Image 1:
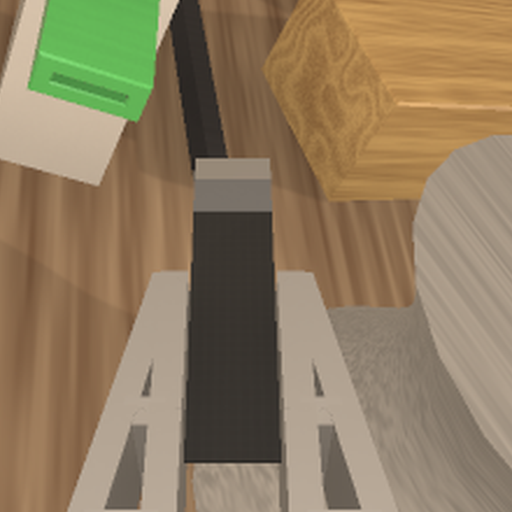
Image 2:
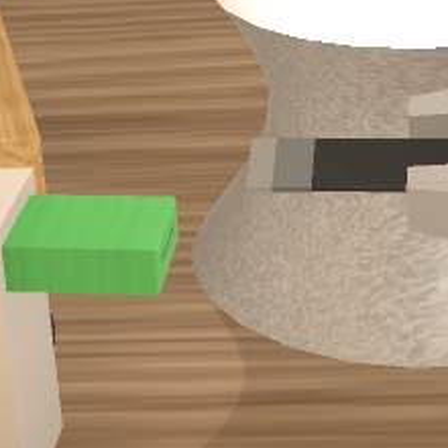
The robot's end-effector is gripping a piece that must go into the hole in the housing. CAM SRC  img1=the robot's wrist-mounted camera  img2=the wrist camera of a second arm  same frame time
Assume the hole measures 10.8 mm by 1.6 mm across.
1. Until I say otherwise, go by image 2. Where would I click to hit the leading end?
(249, 164)
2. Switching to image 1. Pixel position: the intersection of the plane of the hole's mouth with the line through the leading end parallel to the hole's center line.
(232, 116)
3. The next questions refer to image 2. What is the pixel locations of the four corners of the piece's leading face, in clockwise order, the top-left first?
(251, 137), (252, 142), (246, 192), (245, 187)
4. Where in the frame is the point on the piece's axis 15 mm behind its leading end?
(345, 164)
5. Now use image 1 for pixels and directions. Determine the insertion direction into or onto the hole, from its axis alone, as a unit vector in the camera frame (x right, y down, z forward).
[-0.01, -0.76, 0.65]
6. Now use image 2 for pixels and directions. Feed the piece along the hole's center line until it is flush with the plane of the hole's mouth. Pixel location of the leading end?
(189, 164)
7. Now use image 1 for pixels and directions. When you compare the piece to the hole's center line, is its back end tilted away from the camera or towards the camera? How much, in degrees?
1 deg towards
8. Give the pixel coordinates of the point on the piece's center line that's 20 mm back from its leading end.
(232, 271)
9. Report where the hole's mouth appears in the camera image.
(89, 89)
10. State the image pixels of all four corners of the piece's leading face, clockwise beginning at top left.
(195, 158), (270, 158), (269, 164), (195, 164)
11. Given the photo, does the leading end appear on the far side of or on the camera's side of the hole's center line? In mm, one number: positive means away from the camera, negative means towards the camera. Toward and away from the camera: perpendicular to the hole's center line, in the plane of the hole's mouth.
2.8
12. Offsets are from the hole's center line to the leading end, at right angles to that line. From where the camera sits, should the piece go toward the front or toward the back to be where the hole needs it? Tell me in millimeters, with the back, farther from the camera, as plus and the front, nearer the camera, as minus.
-2.8 mm
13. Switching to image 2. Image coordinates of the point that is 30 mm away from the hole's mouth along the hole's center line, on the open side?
(377, 248)
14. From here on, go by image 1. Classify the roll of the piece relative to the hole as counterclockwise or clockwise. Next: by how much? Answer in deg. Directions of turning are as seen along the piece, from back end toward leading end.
23 deg counterclockwise
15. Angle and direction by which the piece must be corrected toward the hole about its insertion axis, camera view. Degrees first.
23° clockwise
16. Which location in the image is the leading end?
(232, 161)
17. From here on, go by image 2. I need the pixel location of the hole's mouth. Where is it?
(168, 244)
